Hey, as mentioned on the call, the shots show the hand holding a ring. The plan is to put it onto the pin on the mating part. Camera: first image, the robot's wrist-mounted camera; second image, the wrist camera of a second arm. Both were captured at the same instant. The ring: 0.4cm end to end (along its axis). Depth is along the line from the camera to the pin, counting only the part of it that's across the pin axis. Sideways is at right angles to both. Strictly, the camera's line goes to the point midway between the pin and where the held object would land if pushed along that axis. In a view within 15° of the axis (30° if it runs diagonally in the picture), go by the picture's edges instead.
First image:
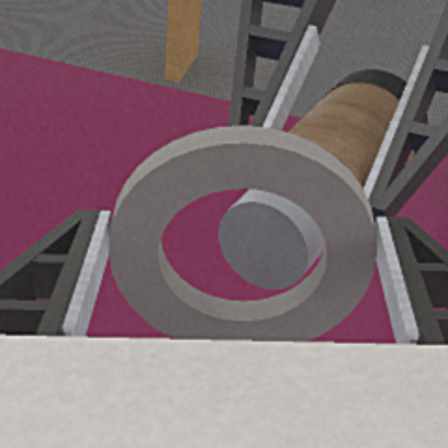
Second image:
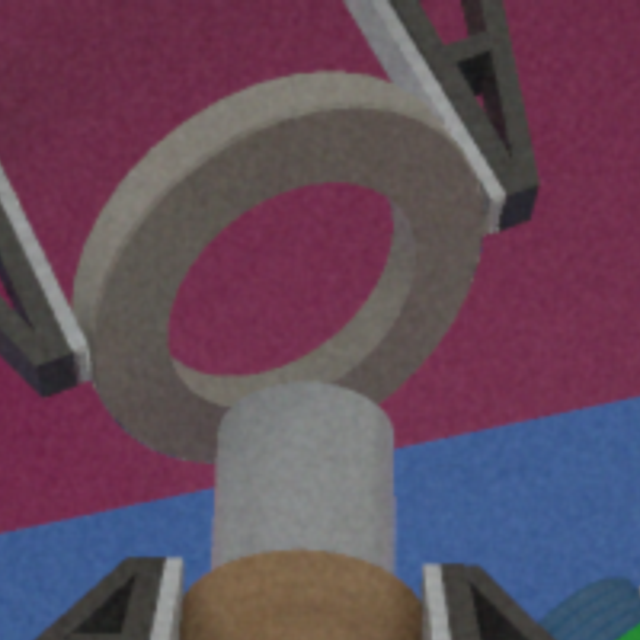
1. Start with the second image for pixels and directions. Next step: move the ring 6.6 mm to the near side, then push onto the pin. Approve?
No. That move goes the wrong way. Swing the ring's tail end 25.9° right and 6.3° to the near side, pivoting on its leading end. Shift the ring 6.6 mm to the far side. Then push it straight on.
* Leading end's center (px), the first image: [243, 239]
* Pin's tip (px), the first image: [262, 246]
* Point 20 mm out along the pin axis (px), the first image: [197, 318]
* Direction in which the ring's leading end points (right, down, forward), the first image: [0.01, -0.69, 0.73]
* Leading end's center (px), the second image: [294, 302]
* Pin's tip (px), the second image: [305, 439]
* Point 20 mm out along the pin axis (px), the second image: [310, 259]
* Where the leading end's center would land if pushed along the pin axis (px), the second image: [291, 387]
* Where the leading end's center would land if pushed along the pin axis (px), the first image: [271, 209]
